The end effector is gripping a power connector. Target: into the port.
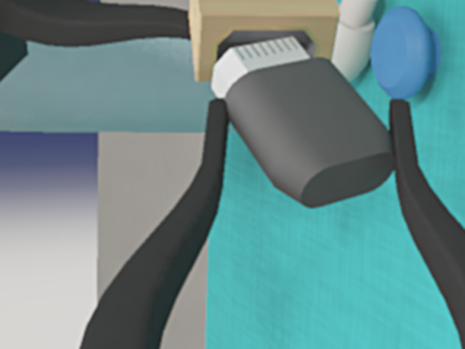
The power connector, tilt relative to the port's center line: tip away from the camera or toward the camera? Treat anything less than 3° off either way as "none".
Toward
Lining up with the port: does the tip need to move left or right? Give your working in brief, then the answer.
Tip at (258, 60), port at (267, 49)
Gap along the axis ≈ 3.4 mm
Pushed straight in, it lands at (256, 49)
Its miss has a component of 10.4 px left
Scale that way ≈ 5.09 px/mm
Offset = 10.4 / 5.09 = 2.0 mm
So: Right
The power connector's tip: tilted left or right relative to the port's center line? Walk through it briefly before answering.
Tip at (258, 60)
30 mm back along its center line: (336, 163)
If it were straight, that would be at (278, 170)
The difference has a component of 58.8 px right
At about 5.87 px/mm, that's 58.8 / 5.87 = 10.0 mm
Its rear end leans asin(10.0 / 30) = 19° that way, so its tip points left
So: Left
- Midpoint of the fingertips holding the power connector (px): (308, 107)
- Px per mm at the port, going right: 5.1
